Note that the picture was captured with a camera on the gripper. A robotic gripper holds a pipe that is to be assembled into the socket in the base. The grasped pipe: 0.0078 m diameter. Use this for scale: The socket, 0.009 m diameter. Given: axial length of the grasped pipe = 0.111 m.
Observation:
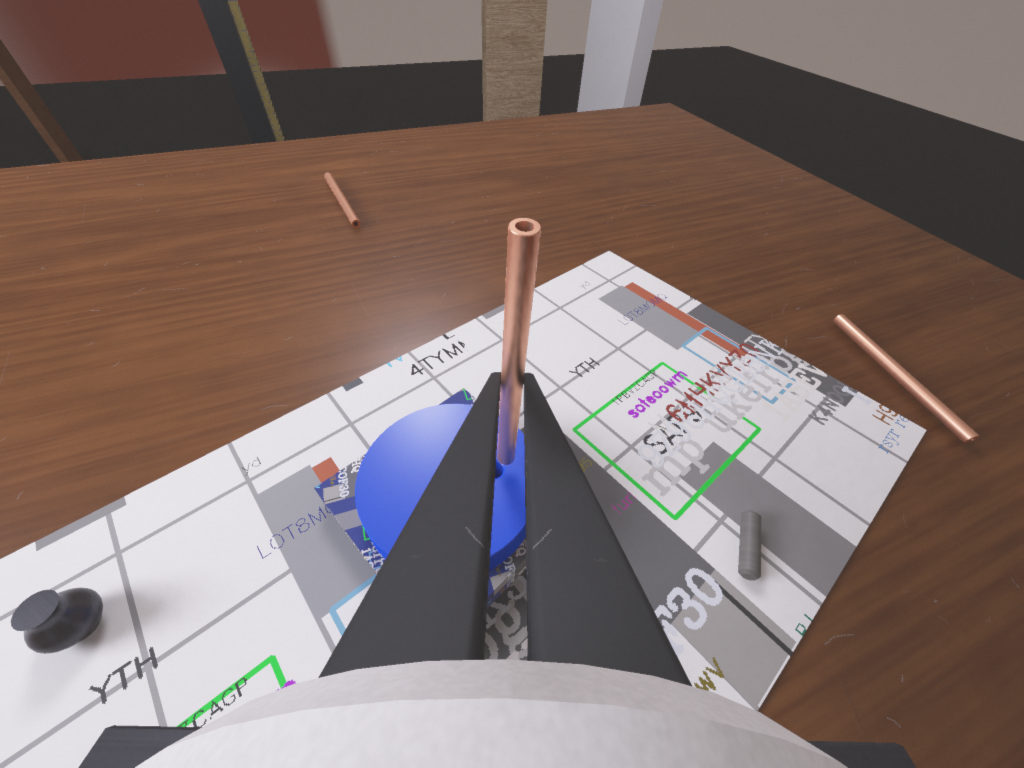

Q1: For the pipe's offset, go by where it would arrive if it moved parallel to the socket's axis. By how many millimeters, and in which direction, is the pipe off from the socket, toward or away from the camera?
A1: 1.2 mm away from the camera
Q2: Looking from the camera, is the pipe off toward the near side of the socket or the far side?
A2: Far side
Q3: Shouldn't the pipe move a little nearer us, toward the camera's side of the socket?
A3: Yes
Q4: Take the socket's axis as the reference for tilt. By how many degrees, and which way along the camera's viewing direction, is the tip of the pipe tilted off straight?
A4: 3° away from the camera
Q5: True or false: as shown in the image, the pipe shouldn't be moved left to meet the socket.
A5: False
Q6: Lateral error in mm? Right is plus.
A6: 5.4 mm
